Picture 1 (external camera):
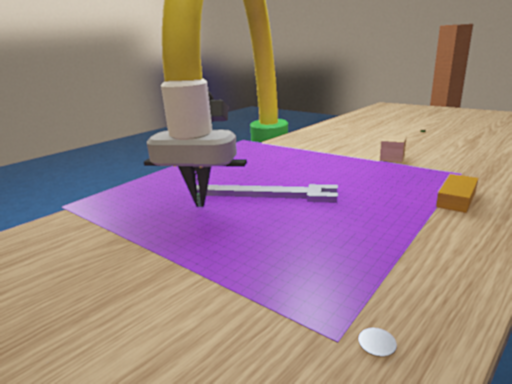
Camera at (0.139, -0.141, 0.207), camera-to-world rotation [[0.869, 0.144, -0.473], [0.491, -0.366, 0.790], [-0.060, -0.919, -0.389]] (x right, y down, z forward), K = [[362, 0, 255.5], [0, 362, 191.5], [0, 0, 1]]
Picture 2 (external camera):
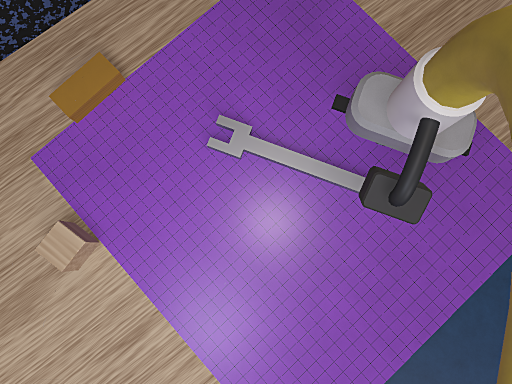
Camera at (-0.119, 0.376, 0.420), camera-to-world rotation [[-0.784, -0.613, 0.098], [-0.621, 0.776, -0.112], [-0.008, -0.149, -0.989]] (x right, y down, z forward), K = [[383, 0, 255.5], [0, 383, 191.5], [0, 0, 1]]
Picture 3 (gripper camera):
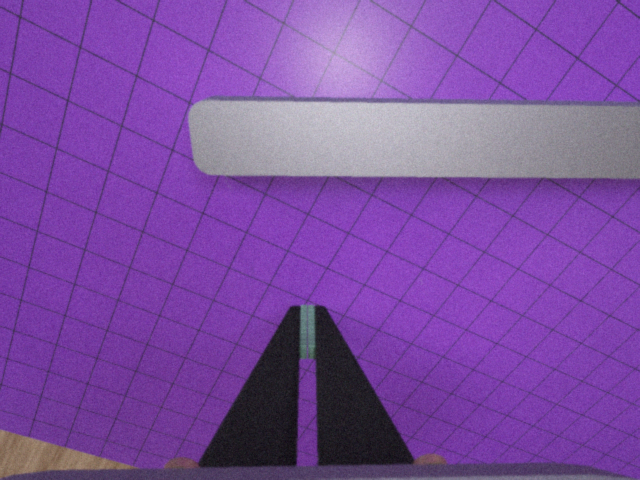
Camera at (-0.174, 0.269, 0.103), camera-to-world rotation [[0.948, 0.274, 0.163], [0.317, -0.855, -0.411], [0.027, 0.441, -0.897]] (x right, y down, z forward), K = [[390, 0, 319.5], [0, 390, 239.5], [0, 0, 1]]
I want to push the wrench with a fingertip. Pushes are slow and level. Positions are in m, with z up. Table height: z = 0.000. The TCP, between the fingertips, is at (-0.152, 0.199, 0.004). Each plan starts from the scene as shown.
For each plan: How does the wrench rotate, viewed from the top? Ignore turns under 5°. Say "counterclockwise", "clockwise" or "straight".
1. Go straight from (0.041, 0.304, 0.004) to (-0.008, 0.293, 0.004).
straight
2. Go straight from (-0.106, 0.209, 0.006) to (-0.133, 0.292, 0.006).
clockwise
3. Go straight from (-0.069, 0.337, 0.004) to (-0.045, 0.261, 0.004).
clockwise
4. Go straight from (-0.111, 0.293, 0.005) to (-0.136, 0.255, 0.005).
counterclockwise
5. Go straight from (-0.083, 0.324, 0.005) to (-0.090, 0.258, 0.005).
straight
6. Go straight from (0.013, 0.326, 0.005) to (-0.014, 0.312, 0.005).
straight
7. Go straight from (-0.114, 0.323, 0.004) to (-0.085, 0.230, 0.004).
counterclockwise
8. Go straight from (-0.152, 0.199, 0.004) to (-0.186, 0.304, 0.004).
clockwise
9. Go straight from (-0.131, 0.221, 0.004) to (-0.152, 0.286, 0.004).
clockwise
